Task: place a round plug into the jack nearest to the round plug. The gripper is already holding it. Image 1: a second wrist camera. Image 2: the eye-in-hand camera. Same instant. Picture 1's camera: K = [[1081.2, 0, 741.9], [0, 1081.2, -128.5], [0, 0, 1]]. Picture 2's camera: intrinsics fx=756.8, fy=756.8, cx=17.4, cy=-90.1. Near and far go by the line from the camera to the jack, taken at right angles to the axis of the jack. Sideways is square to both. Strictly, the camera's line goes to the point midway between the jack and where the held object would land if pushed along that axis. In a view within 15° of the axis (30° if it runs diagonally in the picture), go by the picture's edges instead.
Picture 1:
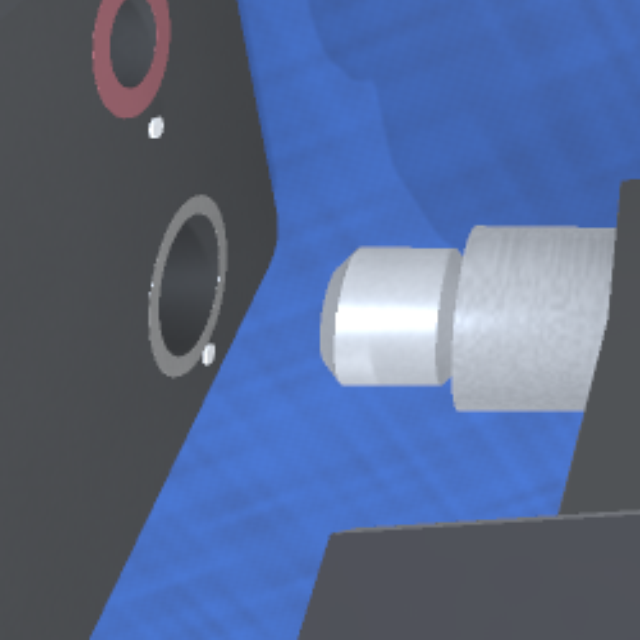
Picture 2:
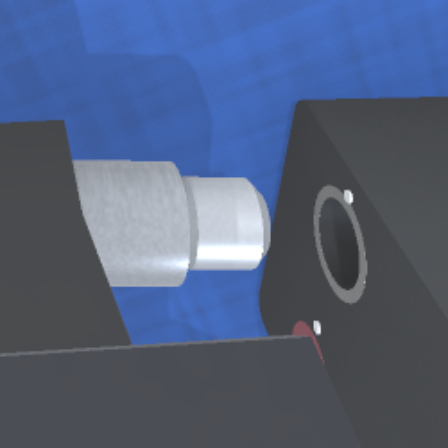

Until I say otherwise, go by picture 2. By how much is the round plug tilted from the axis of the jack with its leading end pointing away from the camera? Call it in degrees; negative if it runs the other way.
2
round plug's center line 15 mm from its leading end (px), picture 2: (166, 221)
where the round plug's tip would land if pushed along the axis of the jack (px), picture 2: (343, 219)
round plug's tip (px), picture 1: (333, 314)
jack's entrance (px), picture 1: (190, 283)
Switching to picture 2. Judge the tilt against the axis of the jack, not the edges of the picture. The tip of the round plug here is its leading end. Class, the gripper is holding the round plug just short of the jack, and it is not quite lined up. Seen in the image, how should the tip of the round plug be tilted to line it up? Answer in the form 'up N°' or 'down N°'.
up 2°
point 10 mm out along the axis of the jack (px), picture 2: (278, 244)
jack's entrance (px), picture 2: (338, 242)
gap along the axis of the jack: 13.9 mm
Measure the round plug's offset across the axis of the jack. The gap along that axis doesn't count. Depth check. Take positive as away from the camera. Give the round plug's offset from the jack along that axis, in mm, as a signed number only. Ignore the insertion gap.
-3.4
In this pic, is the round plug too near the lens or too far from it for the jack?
Too near
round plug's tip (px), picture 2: (258, 222)
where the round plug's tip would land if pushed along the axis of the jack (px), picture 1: (199, 318)
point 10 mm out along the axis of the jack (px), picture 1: (289, 280)
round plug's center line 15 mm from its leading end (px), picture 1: (477, 315)
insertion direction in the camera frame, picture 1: [-1.00, 0.01, -0.06]
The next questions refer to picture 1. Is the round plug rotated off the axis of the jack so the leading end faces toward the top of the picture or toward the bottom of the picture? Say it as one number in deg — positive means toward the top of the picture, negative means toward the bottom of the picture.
2
